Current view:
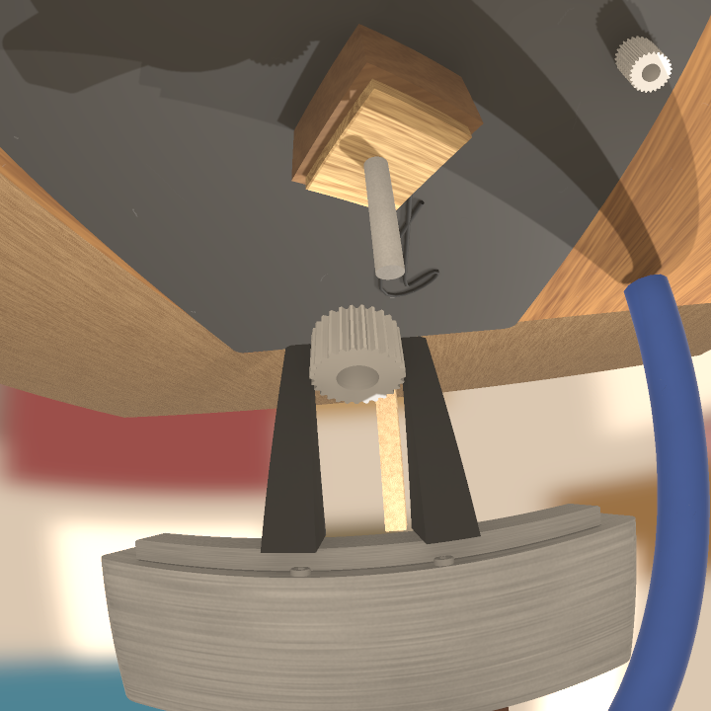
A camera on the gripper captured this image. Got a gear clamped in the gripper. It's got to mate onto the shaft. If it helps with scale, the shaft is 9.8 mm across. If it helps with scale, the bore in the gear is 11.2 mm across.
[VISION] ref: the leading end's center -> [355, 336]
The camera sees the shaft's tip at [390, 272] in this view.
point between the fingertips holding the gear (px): [355, 343]
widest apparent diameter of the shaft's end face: 29 px
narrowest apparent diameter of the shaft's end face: 14 px
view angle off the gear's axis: 48 degrees
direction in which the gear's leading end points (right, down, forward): [-0.03, -0.78, 0.63]
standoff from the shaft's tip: 24.7 mm
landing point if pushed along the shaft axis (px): [350, 262]
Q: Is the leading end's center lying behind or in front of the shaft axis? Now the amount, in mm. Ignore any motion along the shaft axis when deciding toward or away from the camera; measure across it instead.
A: 8.7 mm in front
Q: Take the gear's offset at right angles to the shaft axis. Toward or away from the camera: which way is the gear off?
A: Toward the camera
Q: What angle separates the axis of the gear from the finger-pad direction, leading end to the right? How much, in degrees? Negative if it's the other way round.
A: 1
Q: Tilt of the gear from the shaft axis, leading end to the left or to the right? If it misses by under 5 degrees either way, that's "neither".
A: neither
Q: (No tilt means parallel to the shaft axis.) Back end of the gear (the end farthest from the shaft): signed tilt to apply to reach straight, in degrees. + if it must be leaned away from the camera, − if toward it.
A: 22°
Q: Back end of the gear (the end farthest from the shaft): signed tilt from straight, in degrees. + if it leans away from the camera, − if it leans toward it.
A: -22°
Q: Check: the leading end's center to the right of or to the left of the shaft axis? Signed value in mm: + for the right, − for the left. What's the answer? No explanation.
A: -12.4
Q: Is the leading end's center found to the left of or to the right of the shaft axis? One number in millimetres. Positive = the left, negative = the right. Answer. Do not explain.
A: 12.4
